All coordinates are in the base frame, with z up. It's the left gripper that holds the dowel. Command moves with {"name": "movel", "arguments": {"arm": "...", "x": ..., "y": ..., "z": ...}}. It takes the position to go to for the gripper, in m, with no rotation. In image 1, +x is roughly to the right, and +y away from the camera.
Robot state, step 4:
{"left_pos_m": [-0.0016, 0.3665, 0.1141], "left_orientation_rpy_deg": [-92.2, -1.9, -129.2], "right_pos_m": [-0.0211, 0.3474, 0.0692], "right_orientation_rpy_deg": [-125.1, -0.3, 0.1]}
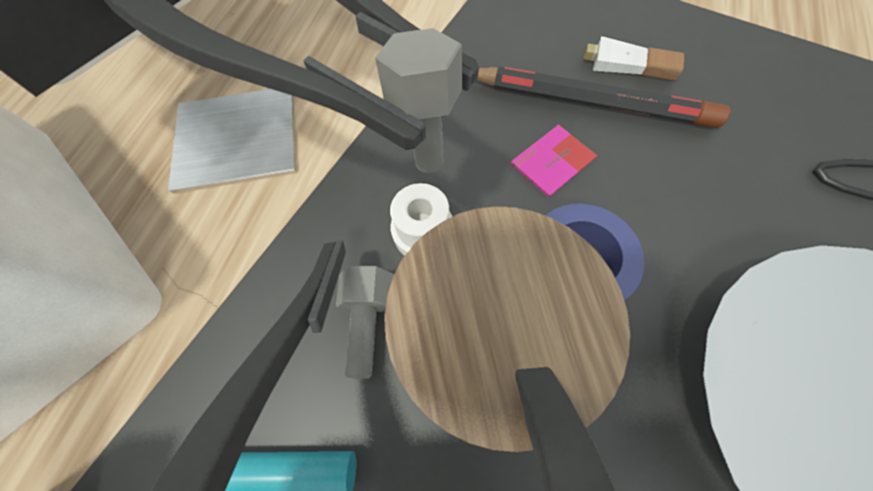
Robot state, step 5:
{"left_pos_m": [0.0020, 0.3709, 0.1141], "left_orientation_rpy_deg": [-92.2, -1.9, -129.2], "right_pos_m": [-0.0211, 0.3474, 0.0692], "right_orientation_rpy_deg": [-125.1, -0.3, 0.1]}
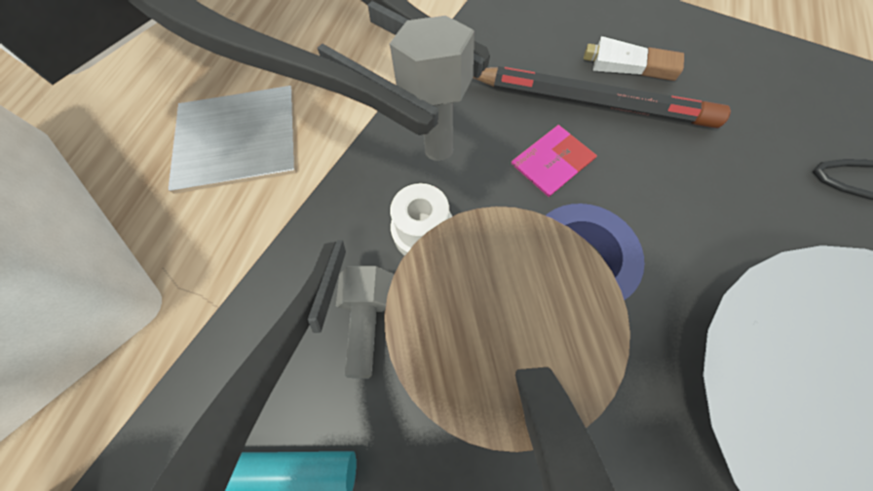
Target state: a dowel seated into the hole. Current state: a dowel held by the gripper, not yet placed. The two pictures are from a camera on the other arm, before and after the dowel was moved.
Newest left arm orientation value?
[-92.2, -1.9, -129.2]
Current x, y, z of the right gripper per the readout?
[-0.0211, 0.3474, 0.0692]
